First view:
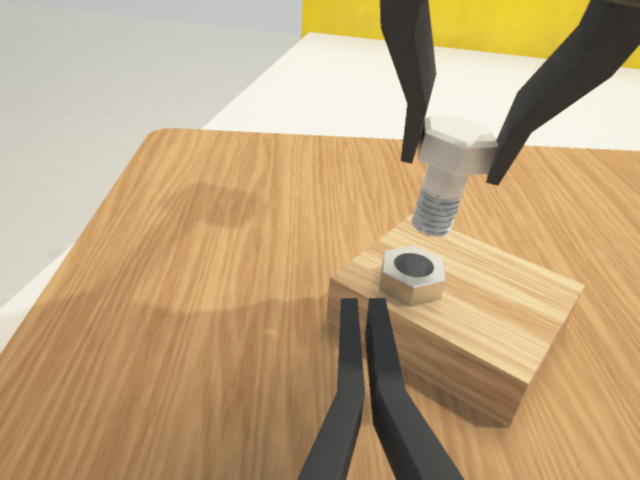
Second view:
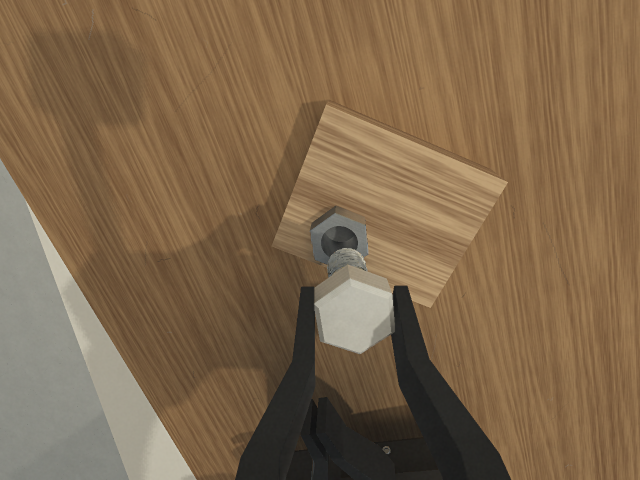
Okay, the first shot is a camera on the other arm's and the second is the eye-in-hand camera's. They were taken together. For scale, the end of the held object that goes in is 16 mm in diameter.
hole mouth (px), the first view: (413, 264)
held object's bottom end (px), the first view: (430, 226)
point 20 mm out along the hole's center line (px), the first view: (422, 224)
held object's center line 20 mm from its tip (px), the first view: (444, 181)
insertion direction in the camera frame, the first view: [-0.06, 0.82, 0.57]
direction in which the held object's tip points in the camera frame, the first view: [-0.14, 0.82, 0.56]
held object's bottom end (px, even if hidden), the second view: (346, 264)
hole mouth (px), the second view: (339, 243)
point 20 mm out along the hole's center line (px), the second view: (338, 263)
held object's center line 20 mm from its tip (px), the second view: (350, 288)
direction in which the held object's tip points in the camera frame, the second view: [-0.01, -0.37, 0.93]
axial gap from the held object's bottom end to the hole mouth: 20.1 mm
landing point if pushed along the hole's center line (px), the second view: (346, 244)
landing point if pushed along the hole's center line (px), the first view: (421, 267)

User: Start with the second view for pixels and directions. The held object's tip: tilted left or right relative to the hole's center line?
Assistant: left

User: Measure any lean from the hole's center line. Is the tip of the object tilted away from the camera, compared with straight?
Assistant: Yes

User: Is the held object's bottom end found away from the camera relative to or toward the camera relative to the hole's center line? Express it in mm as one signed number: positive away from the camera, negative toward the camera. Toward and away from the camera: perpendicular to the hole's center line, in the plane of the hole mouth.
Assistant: +0.7
